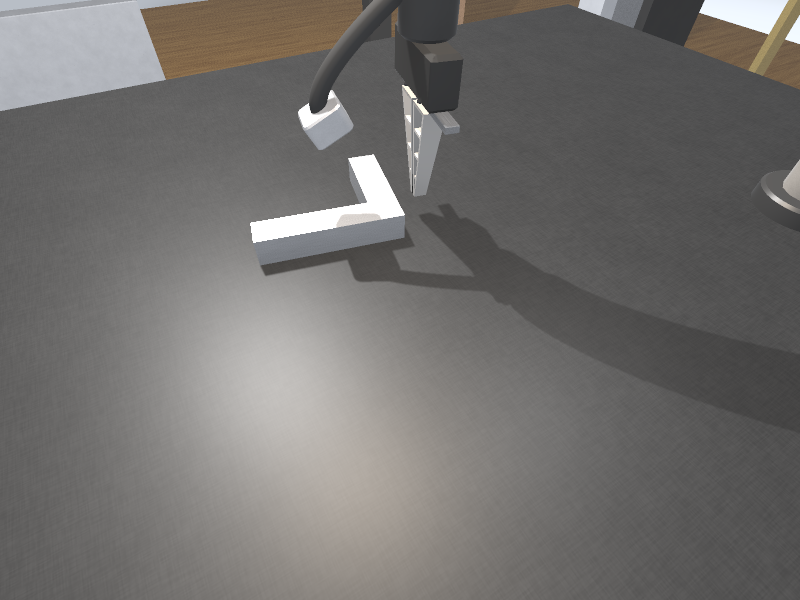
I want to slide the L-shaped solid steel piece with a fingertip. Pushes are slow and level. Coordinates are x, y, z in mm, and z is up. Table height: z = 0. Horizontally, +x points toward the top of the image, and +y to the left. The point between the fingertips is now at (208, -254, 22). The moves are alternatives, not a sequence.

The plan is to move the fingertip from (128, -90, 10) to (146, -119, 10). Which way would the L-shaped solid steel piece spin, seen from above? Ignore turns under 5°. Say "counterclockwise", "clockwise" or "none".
none

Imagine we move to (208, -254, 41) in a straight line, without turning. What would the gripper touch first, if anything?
Nothing

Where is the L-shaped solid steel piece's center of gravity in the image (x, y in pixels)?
(346, 213)

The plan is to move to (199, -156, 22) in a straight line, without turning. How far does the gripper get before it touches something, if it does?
About 21 mm

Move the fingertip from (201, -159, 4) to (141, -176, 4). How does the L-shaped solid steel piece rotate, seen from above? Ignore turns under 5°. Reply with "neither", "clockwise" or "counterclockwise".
counterclockwise

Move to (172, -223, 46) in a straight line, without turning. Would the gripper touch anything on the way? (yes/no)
no

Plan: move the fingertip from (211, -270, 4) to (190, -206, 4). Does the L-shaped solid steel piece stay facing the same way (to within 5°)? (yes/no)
yes

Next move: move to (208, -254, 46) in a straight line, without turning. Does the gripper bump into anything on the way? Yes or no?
No

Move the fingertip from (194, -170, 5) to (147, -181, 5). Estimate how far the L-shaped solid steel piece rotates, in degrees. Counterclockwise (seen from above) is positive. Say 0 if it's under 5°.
6

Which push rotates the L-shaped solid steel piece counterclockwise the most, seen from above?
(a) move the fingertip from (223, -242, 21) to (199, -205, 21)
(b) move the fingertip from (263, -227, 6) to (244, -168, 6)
(b)

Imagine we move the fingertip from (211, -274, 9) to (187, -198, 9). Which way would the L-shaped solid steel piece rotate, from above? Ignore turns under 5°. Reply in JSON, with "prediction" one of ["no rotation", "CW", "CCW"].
{"prediction": "no rotation"}

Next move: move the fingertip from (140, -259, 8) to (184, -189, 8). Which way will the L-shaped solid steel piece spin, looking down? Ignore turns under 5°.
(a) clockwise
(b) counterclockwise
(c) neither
b

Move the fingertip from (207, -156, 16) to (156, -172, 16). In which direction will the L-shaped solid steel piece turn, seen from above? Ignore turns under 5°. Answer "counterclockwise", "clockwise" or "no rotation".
counterclockwise

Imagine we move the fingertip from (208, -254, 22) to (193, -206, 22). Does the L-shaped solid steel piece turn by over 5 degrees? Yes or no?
No

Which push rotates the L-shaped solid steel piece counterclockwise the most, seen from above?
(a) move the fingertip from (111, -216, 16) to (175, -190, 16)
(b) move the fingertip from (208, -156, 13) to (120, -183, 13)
(b)
